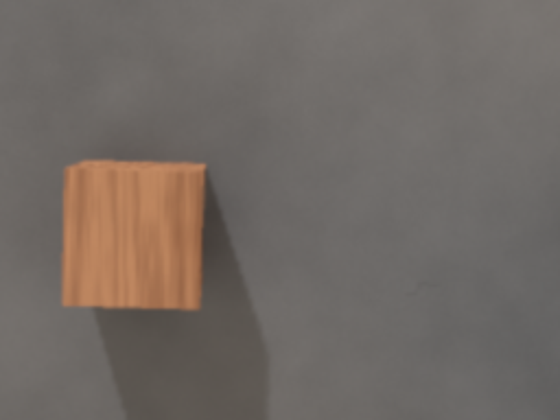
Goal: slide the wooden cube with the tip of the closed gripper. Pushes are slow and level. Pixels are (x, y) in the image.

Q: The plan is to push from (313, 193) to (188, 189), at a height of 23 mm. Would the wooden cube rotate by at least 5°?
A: Yes
